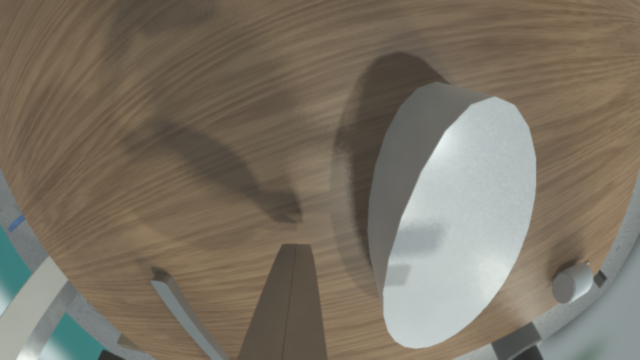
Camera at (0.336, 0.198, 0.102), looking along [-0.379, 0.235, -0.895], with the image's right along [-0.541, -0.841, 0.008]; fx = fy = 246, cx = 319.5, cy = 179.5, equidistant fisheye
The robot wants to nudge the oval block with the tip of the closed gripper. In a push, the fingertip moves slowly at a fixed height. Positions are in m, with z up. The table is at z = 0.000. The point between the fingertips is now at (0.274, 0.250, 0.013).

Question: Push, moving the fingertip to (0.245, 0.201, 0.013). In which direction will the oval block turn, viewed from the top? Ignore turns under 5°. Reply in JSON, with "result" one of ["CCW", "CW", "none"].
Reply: {"result": "none"}
